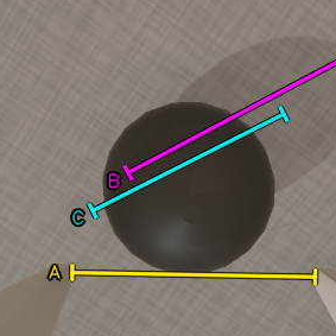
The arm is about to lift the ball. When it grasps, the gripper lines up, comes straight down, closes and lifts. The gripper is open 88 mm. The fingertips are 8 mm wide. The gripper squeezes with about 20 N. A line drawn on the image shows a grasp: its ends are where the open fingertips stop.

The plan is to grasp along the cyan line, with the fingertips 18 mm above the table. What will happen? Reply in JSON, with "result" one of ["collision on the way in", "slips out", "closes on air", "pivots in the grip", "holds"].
{"result": "holds"}
